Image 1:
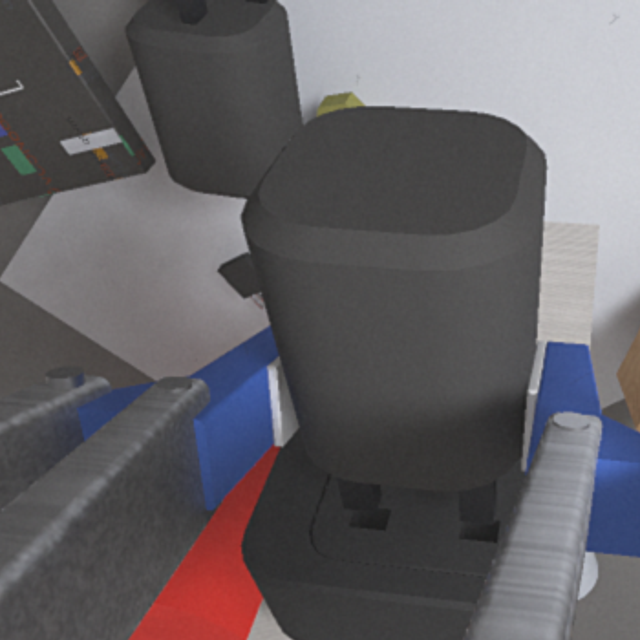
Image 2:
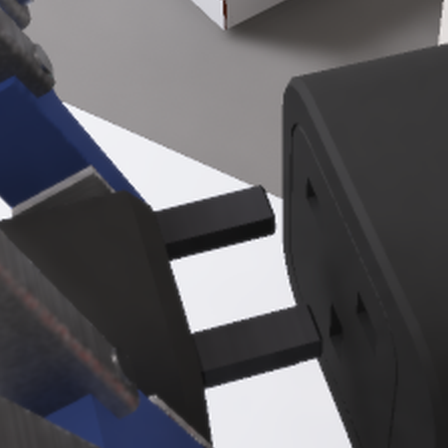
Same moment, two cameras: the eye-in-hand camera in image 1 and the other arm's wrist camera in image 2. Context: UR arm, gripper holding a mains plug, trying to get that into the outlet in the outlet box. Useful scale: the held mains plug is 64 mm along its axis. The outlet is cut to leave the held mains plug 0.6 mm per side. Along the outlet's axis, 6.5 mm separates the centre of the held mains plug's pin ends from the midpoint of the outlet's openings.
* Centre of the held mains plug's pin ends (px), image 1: (429, 471)
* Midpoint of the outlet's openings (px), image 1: (433, 485)
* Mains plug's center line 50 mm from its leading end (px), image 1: (408, 251)
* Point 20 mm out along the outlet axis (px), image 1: (424, 420)
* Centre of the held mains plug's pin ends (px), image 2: (294, 307)
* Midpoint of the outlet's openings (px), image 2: (337, 302)
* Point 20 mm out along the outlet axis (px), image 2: (204, 336)
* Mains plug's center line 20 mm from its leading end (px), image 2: (159, 343)
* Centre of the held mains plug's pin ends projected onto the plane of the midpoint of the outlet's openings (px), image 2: (337, 296)
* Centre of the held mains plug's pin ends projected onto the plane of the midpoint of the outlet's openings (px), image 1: (432, 490)

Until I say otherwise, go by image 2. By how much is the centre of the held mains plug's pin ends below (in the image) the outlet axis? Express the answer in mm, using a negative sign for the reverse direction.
-0.9

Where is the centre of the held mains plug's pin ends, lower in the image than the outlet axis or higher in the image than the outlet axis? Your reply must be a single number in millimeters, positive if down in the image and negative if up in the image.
-0.9

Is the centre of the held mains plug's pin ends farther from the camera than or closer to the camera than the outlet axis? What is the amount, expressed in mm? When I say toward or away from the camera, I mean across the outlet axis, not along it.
Closer, 1.2 mm

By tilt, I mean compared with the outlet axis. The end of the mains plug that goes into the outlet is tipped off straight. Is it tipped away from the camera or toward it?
toward

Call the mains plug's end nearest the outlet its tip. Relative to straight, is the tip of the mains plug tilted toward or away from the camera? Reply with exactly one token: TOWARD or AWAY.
TOWARD

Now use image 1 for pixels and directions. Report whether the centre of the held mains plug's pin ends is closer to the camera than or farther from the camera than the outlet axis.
Closer

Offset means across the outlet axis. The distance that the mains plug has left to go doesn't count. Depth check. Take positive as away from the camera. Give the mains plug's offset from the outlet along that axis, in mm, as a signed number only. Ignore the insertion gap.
-1.4

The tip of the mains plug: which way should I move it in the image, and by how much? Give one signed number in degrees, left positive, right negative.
-2°

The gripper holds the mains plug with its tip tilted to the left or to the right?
The tip is tilted to the left.

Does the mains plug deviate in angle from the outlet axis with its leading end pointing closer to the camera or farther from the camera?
Closer

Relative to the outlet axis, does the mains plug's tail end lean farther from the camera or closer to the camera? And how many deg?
Farther, 2°
